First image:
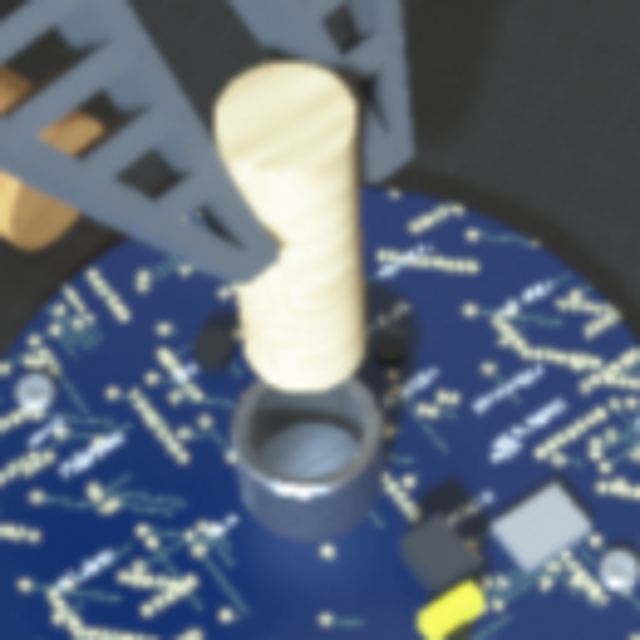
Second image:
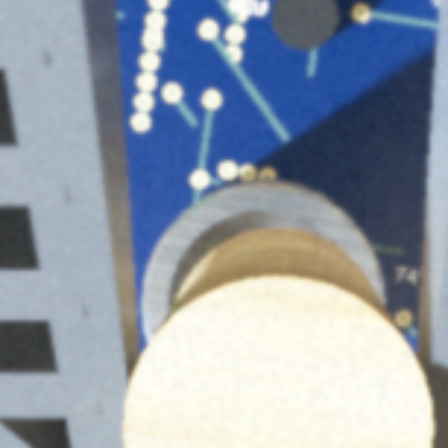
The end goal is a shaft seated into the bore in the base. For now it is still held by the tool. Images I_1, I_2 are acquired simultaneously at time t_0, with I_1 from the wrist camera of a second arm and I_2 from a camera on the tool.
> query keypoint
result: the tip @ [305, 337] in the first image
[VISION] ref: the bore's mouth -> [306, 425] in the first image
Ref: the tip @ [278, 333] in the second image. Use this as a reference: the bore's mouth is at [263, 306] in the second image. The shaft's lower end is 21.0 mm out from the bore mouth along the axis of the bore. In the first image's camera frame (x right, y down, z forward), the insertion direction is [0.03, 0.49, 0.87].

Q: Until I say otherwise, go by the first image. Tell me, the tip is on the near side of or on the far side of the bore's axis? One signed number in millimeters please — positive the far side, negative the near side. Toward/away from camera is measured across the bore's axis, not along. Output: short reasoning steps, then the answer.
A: Tip at [305, 337], bore at [306, 425]
Gap along the axis ≈ 21.0 mm
Pushed straight in, it lands at [313, 420]
Its miss has a component of 4.9 px to the far side
Scale that way ≈ 6.41 px/mm
Offset = 4.9 / 6.41 = 0.8 mm
Answer: +0.8
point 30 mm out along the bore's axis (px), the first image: [294, 305]
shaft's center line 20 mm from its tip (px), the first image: [297, 249]
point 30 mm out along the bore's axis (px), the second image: [260, 346]
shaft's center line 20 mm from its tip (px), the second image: [278, 366]
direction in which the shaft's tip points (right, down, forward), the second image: [0.00, -0.20, 0.98]
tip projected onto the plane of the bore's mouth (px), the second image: [278, 306]
